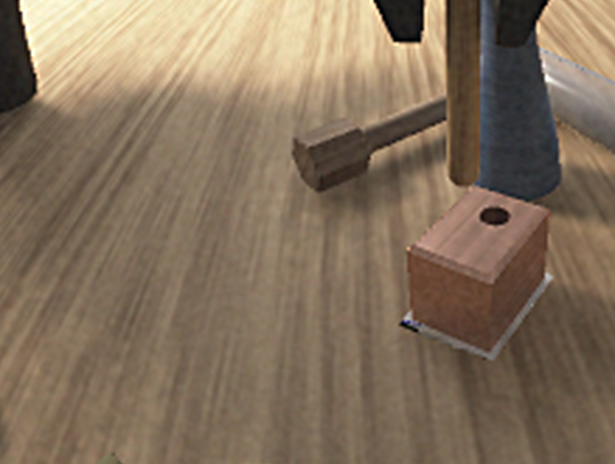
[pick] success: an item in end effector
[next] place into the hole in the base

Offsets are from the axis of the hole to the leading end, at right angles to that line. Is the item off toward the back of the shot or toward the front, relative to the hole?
Toward the front
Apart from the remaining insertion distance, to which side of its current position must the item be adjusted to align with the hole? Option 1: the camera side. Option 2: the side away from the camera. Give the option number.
2
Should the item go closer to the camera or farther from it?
Farther
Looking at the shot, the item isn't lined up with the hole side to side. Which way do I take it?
Right
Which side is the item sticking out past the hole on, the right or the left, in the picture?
left
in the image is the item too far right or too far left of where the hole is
too far left
